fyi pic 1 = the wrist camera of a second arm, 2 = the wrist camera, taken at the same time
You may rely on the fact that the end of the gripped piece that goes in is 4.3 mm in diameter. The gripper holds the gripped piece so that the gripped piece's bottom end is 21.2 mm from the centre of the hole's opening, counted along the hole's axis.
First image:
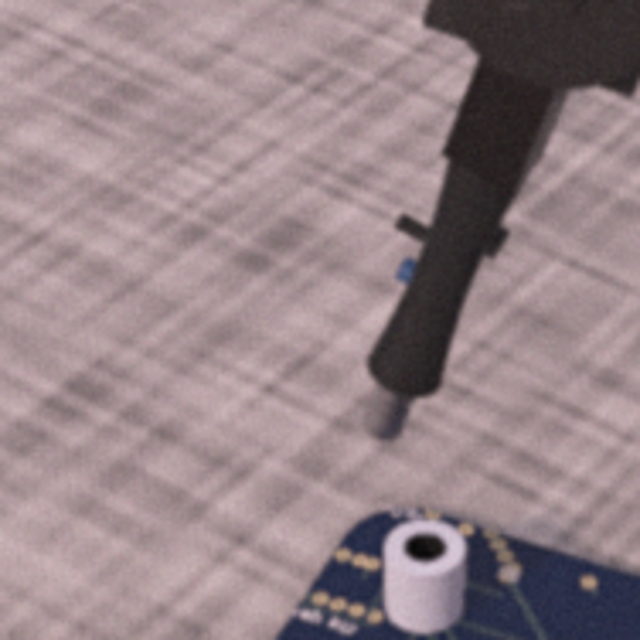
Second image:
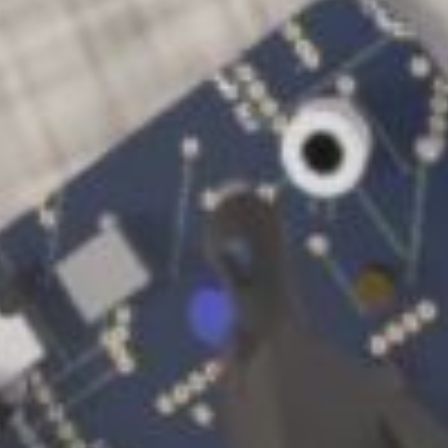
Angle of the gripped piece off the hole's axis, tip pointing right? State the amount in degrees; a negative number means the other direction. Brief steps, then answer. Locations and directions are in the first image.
Tip at [381, 427]
30 mm back along its center line: [470, 208]
If it were straight, that would be at [381, 194]
The difference has a component of 89.8 px right
At about 10.52 px/mm, that's 89.8 / 10.52 = 8.5 mm
Its tail end leans asin(8.5 / 30) = 16° that way, so its tip points left
Answer: -16
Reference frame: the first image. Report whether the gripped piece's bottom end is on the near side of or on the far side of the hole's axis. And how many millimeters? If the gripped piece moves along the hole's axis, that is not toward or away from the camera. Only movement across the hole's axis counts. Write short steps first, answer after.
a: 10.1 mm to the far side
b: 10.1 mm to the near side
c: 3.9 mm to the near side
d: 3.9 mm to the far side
The first image: tip at [381, 427], hole at [425, 547]
The second image: tip at [237, 201], hole at [322, 152]
Let g be the gap along the axis, d the offset away from the first image's camera, and s the offset to the right in the first image
s ≈ -4.7 mm
In the first image it looks 12.3 mm out along the axis: 0.71 g + 0.7 d + 0.01 s = 12.3
In the second image it looks 8.3 mm out along the axis: 0.21 g - 0.98 d - 0.01 s = 8.3
Solving: g = 21.2 mm, d = -3.9 mm
Answer: c
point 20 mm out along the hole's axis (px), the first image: [427, 411]
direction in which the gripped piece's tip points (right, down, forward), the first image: [-0.38, 0.69, 0.62]
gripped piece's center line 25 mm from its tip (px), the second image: [267, 317]
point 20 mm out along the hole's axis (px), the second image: [300, 192]
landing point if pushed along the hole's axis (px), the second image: [267, 159]
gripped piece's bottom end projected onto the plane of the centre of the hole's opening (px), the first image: [381, 572]
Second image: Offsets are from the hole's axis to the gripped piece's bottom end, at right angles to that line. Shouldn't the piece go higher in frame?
Yes
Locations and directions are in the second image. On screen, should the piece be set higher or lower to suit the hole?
higher
